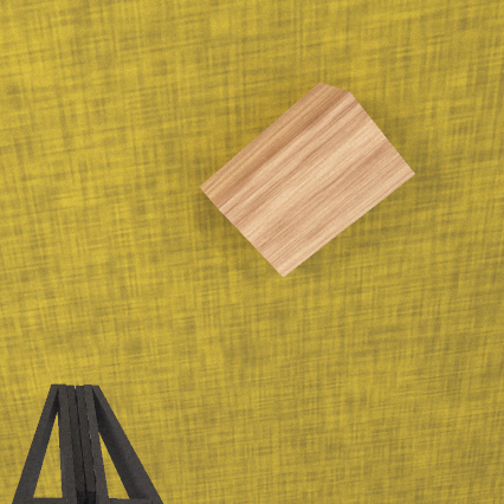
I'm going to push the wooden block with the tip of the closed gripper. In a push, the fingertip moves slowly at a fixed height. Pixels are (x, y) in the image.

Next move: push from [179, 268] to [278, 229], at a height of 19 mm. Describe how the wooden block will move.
It slides, and turns counterclockwise by about 15° (seen from above).
